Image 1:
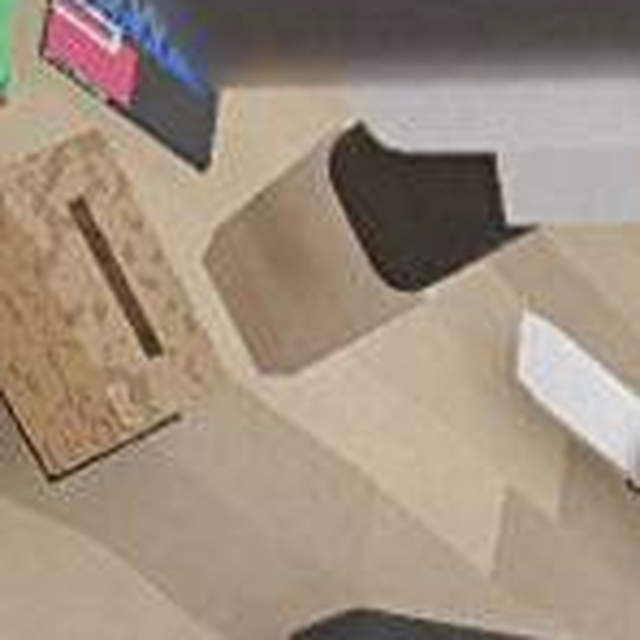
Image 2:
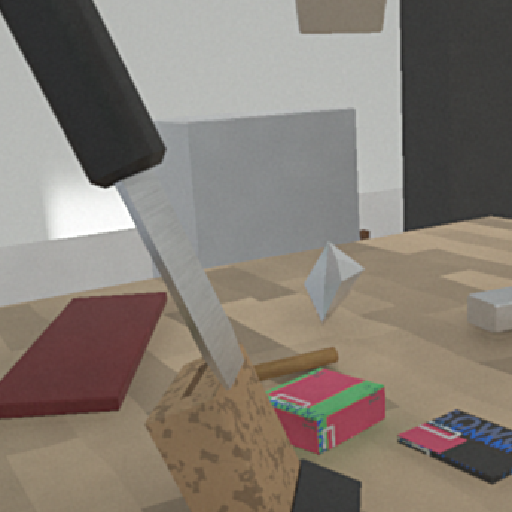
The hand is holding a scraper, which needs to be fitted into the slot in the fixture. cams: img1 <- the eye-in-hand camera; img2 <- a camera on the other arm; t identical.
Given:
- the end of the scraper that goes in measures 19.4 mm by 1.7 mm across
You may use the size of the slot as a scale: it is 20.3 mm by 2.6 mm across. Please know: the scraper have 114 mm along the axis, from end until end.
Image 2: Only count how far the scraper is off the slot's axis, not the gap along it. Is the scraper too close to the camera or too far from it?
Too close
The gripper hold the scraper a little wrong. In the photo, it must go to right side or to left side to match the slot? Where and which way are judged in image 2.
Left side
